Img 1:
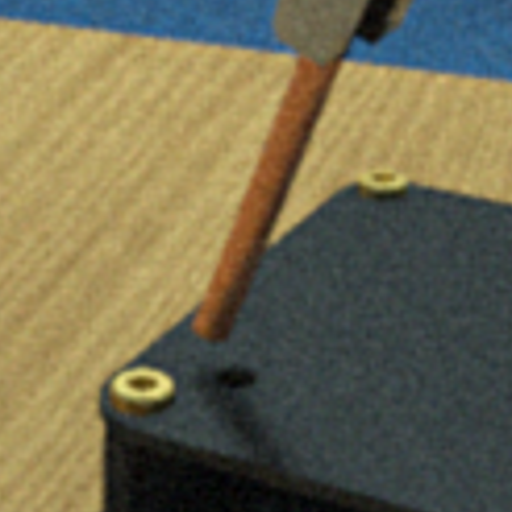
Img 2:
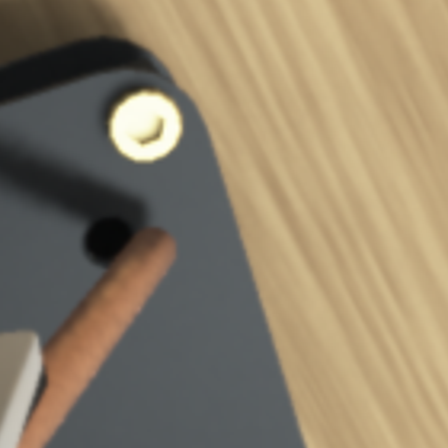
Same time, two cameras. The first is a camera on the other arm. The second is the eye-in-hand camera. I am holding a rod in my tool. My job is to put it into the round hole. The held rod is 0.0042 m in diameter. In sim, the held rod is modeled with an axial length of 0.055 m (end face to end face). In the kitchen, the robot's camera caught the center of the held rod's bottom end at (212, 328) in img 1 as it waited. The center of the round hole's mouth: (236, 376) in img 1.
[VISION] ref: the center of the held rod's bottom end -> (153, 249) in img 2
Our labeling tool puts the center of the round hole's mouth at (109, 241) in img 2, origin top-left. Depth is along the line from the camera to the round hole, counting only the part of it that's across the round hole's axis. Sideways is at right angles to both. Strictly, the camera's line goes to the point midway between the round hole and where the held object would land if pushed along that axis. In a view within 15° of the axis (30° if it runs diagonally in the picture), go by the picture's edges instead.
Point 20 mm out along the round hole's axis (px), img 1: (245, 207)
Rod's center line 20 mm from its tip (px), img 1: (268, 190)
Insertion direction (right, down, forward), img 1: [-0.04, 0.92, 0.38]
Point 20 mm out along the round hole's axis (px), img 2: (140, 317)
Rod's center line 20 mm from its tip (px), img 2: (96, 324)
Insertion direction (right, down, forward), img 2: [-0.30, -0.19, 0.94]
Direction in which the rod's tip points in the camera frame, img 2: [0.06, -0.17, 0.98]
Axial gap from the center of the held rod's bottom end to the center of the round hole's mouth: 4.7 mm
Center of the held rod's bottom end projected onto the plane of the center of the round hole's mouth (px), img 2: (146, 233)
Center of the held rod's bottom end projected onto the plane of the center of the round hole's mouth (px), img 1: (210, 367)
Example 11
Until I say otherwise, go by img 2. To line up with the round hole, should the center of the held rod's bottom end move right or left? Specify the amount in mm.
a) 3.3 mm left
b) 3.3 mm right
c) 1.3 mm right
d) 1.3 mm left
a
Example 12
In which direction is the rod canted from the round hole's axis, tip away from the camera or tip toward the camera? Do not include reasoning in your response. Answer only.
Away
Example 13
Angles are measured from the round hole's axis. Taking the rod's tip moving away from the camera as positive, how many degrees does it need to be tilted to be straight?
-10°
